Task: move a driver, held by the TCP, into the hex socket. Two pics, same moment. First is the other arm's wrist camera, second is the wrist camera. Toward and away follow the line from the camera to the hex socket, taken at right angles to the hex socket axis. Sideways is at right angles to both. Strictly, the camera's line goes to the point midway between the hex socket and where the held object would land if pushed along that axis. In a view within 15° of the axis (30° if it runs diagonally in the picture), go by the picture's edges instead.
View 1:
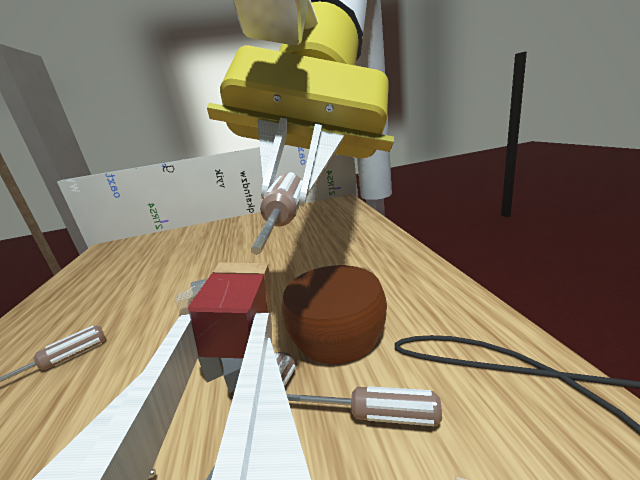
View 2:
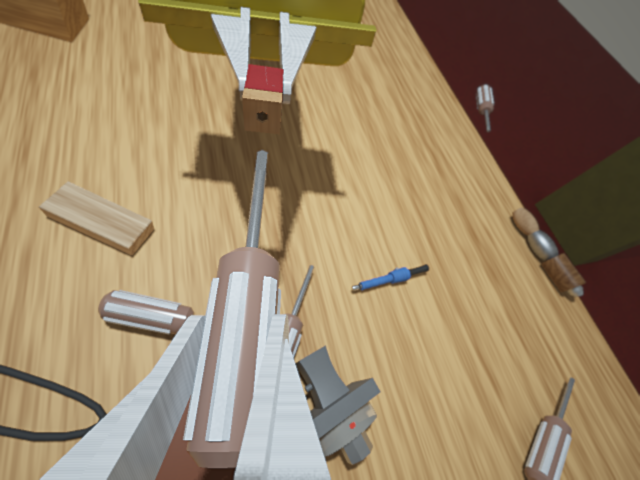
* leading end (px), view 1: (256, 250)
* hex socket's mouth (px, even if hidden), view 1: (246, 285)
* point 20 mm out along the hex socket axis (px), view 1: (259, 256)
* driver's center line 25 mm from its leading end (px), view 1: (268, 226)
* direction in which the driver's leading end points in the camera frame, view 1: [-0.05, 0.42, -0.91]
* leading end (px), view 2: (262, 153)
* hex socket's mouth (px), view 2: (262, 117)
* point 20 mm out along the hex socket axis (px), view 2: (258, 150)
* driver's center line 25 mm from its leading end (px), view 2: (256, 205)
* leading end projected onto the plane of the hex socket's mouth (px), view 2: (266, 115)
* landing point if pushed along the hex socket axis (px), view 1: (239, 281)
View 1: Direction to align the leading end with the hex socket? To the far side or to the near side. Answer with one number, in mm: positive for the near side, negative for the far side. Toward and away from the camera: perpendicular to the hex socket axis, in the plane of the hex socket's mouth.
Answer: -0.2
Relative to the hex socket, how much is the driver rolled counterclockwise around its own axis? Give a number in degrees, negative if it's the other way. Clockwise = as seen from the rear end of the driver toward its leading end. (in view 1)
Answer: 4
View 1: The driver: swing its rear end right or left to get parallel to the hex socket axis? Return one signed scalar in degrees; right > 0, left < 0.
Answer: 0
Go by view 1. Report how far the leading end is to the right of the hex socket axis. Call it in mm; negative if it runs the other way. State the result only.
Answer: -2.4
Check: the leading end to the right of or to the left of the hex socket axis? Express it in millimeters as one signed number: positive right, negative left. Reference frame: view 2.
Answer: 1.9
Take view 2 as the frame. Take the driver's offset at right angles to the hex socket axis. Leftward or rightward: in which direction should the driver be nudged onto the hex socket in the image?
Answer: Leftward
